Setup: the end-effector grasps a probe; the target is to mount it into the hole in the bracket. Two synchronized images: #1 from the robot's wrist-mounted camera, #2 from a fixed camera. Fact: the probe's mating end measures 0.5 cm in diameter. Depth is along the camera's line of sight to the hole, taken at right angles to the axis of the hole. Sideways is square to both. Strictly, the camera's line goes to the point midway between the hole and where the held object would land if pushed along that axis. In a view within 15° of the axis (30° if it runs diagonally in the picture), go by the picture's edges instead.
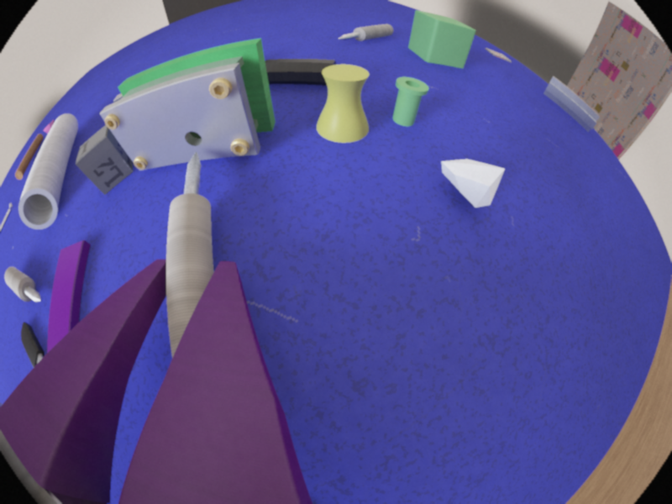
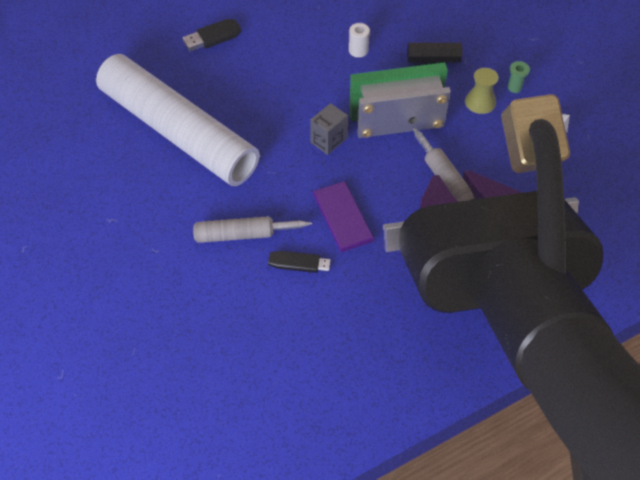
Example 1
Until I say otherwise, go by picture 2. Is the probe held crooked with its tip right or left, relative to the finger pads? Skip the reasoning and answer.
Left

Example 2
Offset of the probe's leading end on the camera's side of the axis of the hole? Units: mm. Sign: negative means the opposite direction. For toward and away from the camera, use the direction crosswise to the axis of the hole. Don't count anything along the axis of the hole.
-4.9

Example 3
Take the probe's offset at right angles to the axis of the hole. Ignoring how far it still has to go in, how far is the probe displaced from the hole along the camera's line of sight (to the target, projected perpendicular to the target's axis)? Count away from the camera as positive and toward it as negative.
+4.9 mm

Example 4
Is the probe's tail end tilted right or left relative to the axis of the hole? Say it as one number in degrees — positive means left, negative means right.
-17
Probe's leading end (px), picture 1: (196, 152)
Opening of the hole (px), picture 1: (193, 138)
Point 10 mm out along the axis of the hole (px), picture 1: (183, 157)
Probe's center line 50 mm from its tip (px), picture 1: (190, 278)
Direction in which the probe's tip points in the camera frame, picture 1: [-0.29, -0.87, 0.40]
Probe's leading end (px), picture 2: (413, 127)
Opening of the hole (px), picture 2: (413, 120)
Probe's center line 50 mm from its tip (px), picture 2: (451, 180)
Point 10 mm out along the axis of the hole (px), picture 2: (416, 131)
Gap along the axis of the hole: 2.2 mm
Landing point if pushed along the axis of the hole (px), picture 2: (412, 125)
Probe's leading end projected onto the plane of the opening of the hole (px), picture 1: (198, 148)

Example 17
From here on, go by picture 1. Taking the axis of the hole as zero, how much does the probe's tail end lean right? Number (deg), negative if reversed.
12
